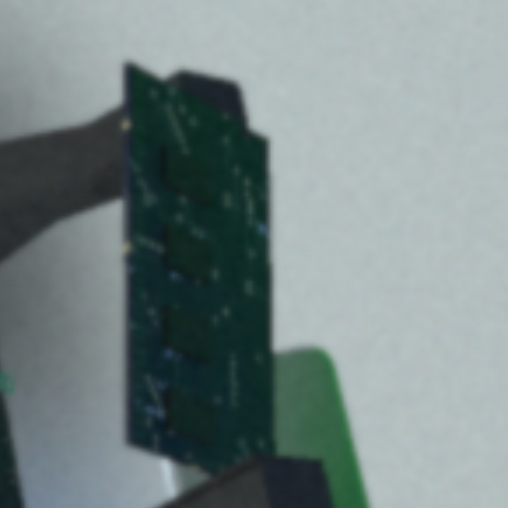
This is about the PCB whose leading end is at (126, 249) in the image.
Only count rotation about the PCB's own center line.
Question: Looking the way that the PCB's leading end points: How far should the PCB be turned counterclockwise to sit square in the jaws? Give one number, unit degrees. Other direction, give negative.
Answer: -12
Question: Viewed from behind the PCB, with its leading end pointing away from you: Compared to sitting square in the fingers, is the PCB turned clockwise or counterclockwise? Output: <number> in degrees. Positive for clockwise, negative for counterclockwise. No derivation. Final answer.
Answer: -12
